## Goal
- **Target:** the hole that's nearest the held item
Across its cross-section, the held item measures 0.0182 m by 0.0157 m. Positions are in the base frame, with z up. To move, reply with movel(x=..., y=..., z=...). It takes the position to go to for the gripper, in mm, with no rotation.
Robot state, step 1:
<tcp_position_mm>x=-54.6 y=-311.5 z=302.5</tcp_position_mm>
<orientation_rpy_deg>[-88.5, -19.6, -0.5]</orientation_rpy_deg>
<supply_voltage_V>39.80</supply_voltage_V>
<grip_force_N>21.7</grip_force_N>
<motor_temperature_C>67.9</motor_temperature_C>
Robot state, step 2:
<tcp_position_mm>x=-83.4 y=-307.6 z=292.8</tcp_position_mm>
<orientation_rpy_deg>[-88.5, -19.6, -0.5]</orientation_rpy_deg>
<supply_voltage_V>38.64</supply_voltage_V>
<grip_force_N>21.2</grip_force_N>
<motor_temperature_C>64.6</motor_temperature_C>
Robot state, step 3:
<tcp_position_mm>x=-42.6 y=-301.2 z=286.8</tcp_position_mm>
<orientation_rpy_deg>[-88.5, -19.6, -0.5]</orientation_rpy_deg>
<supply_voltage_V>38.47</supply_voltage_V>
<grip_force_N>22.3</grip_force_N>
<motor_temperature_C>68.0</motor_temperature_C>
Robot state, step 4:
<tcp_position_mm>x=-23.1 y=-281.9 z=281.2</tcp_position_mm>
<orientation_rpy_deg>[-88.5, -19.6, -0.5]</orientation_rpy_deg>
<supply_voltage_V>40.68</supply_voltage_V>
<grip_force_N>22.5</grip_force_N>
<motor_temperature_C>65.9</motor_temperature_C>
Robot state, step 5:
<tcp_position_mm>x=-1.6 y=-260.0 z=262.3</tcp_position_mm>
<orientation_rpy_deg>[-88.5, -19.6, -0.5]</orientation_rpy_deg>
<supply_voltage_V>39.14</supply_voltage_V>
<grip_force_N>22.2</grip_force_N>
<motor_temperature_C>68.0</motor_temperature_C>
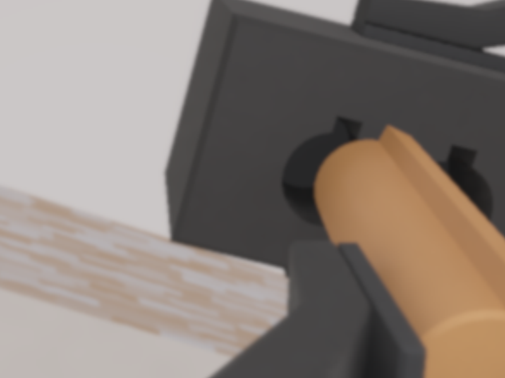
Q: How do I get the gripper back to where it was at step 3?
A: movel(x=-42.6, y=-301.2, z=286.8)
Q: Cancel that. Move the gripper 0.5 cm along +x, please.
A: movel(x=3.4, y=-260.0, z=262.3)
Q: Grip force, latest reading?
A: 22.2 N
